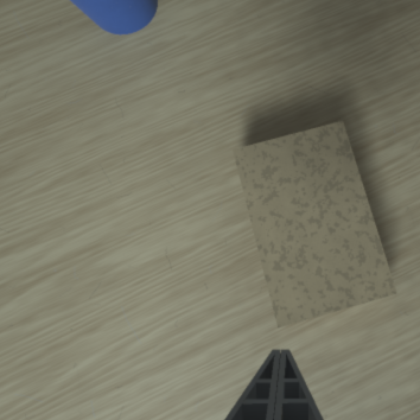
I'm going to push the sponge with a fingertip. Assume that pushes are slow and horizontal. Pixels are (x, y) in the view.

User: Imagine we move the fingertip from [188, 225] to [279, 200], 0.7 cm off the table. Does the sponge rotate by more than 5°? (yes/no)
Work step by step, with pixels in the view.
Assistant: In the view, it goes mostly right.
The center of mass is at [311, 222].
The push's line passes above the center of mass.
Pushing right, above the center of mass, turns it clockwise.
Answer: yes
